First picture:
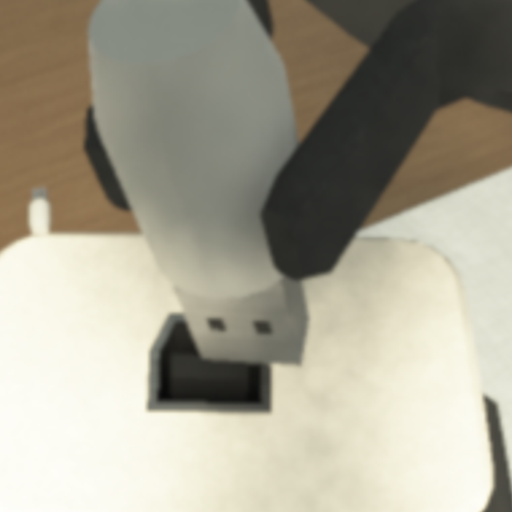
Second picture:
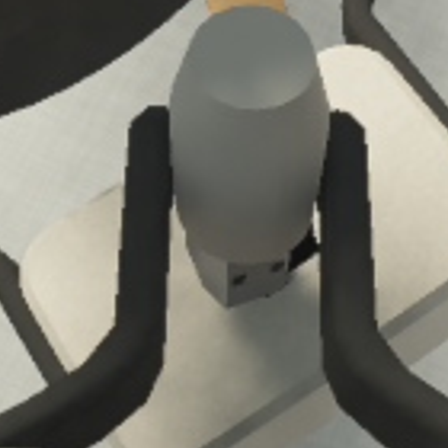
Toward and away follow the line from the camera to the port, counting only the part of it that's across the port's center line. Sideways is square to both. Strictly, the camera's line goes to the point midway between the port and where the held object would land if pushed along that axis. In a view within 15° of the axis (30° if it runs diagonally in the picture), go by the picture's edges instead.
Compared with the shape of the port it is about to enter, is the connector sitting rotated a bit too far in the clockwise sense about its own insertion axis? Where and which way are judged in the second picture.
Yes

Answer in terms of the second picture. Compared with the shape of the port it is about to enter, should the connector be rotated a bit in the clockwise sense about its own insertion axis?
No

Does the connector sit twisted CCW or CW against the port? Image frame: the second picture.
It sits twisted 11° CW.

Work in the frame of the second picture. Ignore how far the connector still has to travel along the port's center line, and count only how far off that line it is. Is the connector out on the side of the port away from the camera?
No

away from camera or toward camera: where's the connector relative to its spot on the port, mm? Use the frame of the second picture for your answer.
toward camera, 2.5 mm

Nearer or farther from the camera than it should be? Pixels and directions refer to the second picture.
nearer

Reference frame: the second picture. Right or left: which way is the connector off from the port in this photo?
It's off to the left.

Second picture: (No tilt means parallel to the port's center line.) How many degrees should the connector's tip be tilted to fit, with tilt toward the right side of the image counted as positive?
12°

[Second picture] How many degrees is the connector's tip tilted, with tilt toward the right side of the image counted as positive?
-12°

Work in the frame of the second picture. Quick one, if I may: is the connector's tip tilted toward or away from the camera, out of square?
Toward

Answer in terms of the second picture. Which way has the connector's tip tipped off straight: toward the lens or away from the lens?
Toward the lens, by 3°.

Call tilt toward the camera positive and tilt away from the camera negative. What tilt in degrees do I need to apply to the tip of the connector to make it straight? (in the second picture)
-3°
